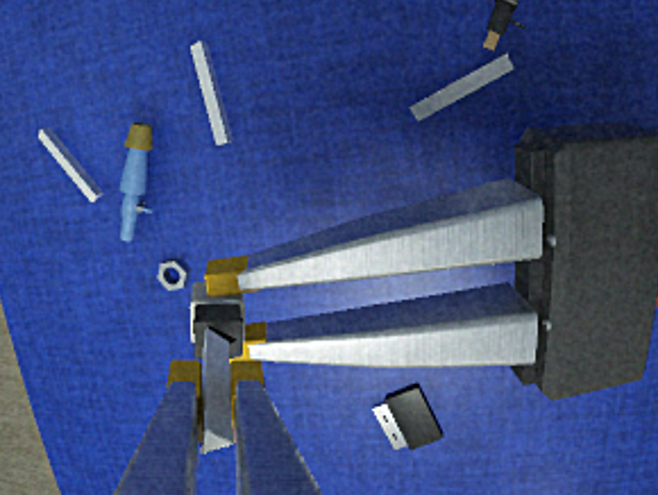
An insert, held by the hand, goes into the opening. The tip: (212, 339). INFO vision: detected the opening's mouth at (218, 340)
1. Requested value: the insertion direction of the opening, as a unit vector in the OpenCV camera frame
[-0.03, -0.34, 0.94]
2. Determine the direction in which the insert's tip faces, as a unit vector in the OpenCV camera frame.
[-0.03, -0.34, 0.94]
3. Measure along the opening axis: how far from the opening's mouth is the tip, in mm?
5 mm
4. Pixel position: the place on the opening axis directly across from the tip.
(218, 347)
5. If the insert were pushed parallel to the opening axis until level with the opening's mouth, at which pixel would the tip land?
(212, 332)
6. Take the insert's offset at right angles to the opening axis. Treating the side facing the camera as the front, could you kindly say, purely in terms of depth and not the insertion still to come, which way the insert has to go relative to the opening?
Toward the back
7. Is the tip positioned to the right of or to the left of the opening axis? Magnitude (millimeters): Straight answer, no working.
Left, 2 mm
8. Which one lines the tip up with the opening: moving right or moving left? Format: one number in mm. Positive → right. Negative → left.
2
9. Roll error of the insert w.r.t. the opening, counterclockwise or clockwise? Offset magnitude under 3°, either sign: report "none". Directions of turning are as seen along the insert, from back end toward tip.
Clockwise
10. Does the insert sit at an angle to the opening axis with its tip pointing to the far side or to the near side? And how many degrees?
0°
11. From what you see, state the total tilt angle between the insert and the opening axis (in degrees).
0°
